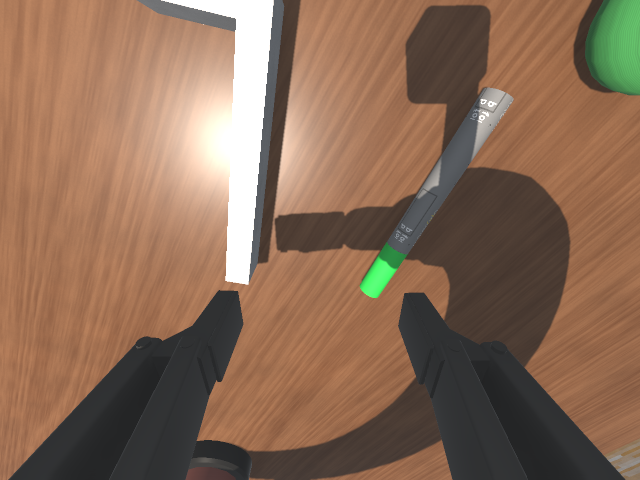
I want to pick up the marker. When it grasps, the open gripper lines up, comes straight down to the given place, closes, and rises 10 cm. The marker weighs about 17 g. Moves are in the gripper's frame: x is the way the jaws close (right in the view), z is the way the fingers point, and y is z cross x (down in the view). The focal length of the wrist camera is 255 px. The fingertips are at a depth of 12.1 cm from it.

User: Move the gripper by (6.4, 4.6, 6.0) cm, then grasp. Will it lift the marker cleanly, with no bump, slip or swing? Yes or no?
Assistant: No
